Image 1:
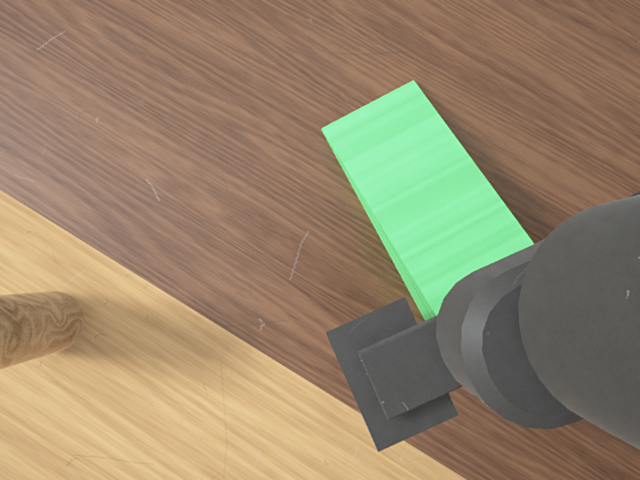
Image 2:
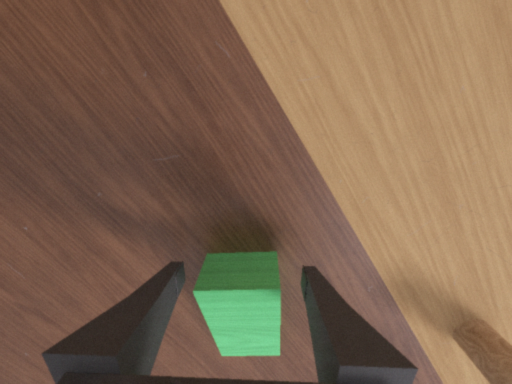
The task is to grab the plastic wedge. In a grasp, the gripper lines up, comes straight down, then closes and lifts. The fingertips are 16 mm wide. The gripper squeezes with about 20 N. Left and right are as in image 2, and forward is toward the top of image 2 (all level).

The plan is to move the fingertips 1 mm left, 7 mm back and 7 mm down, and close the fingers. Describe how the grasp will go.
It's held firmly, and lifts cleanly.
